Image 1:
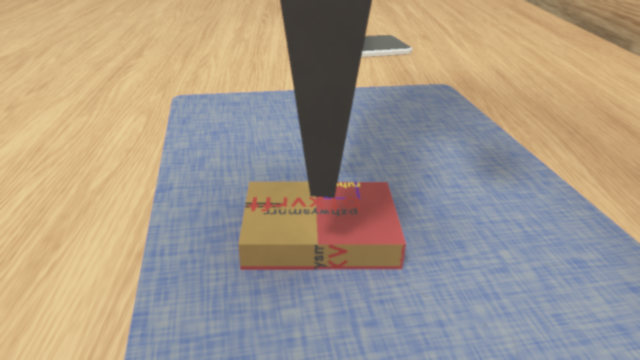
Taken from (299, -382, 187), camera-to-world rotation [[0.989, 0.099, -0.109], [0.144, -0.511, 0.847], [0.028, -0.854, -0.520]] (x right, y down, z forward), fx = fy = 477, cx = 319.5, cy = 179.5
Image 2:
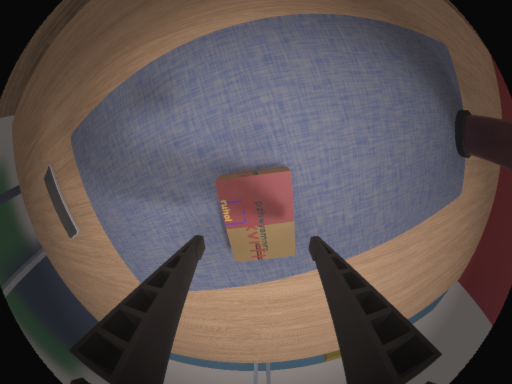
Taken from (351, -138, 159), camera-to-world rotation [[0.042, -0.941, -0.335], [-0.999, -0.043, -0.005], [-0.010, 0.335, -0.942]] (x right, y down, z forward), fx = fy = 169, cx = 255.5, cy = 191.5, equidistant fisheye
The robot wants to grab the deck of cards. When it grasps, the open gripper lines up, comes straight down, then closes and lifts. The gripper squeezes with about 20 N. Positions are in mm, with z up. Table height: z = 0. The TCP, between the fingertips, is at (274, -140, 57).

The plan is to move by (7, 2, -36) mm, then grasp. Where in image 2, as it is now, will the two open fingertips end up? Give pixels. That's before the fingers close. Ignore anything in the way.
(212, 212) and (298, 213)

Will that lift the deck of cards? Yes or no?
No
